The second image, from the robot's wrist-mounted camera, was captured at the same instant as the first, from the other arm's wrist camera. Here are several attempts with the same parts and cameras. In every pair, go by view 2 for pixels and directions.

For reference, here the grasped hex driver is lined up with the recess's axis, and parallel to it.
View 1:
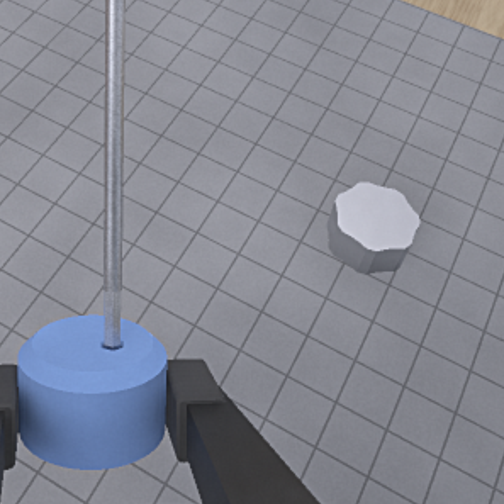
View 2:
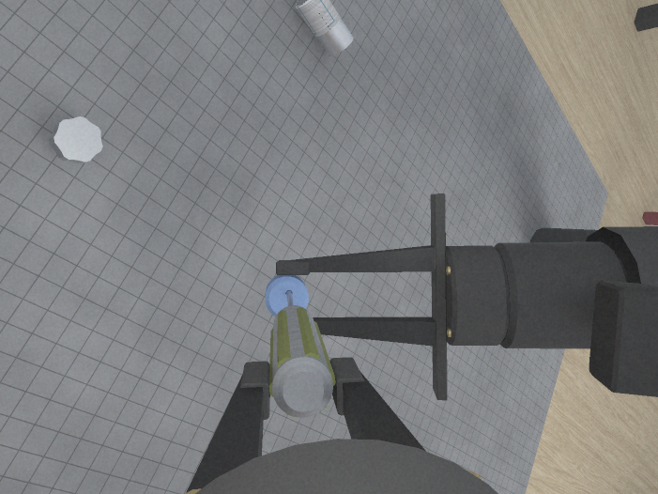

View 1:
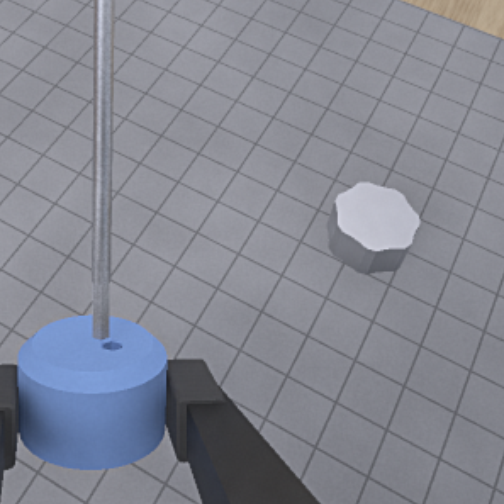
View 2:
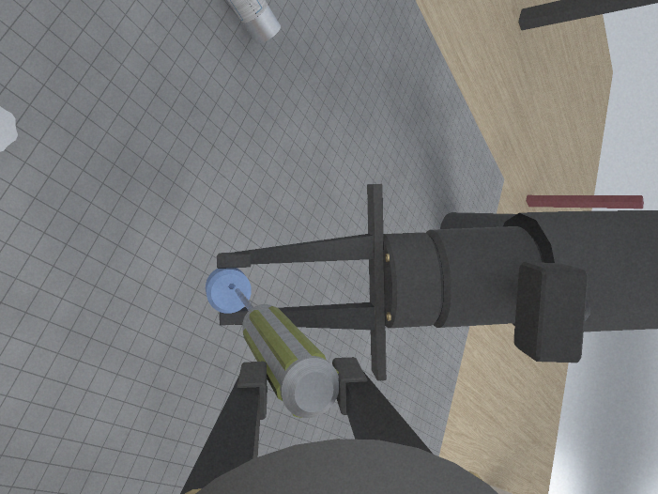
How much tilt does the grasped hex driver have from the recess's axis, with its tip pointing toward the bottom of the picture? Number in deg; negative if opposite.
0
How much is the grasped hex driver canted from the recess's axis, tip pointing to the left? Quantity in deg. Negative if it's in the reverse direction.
2
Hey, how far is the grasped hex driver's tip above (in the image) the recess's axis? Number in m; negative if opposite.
-0.0021
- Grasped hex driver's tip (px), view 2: (237, 290)
